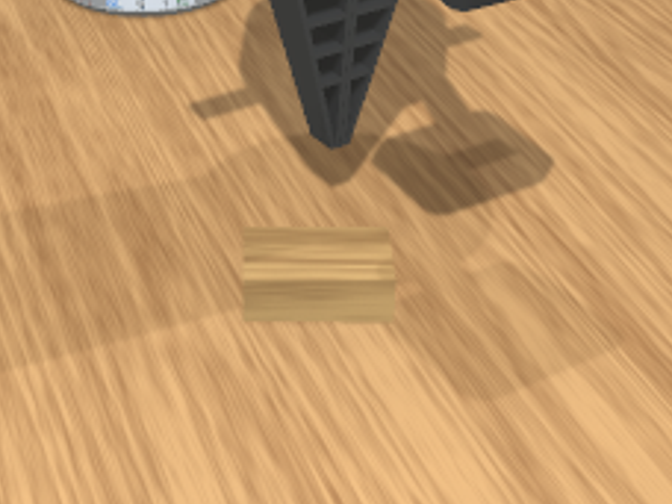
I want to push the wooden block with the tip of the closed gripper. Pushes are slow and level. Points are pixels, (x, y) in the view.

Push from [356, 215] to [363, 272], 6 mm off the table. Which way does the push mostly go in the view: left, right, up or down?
down

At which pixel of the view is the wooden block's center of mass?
[316, 273]

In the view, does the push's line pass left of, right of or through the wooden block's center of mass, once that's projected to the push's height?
Right of it

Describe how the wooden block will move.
It slides, and turns clockwise by about 35° (seen from above).
